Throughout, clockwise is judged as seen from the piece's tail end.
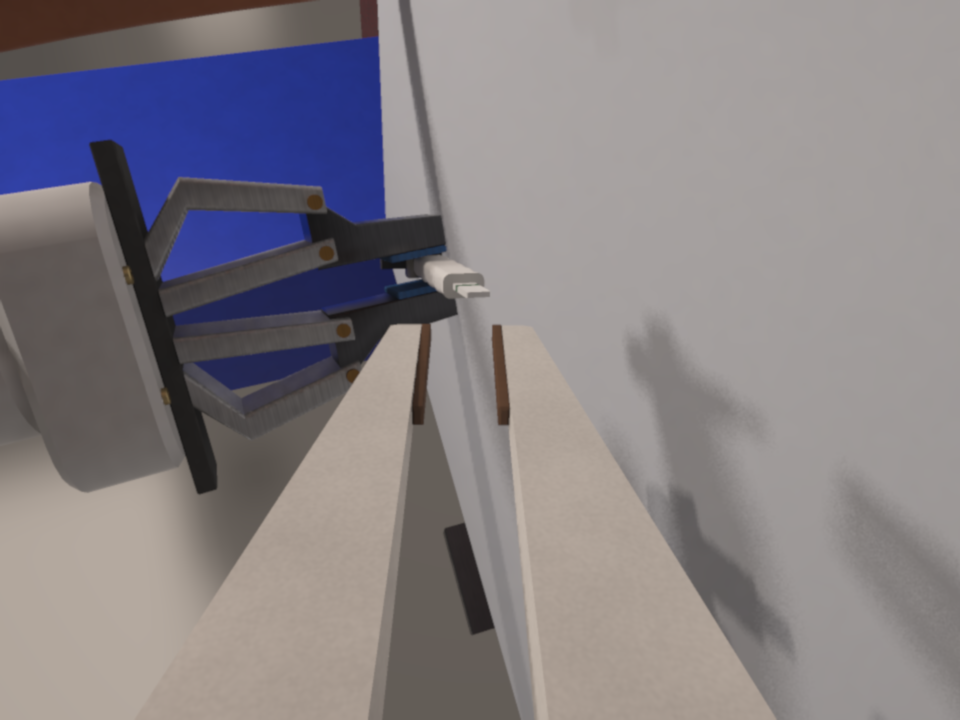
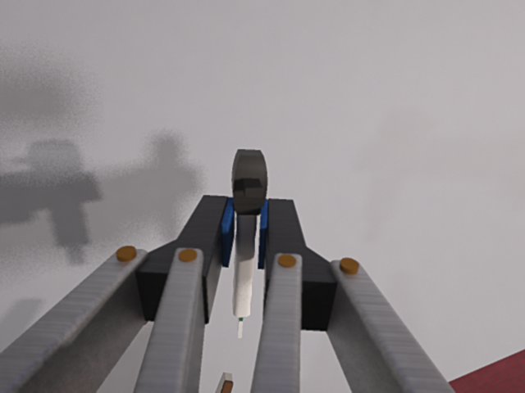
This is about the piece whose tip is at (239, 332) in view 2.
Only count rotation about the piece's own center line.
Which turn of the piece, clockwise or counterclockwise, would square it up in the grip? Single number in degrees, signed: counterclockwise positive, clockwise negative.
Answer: -9.3
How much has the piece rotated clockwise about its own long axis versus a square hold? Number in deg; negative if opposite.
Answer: -9.3
